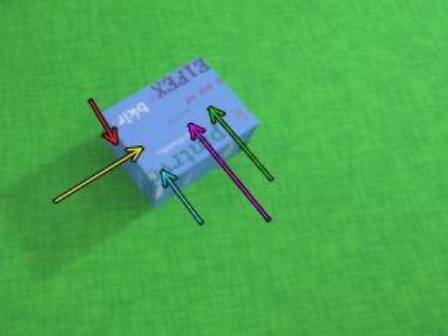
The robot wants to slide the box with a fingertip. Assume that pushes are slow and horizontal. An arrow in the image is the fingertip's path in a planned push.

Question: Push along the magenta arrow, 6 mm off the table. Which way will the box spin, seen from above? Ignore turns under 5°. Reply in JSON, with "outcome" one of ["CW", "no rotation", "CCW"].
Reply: {"outcome": "CCW"}
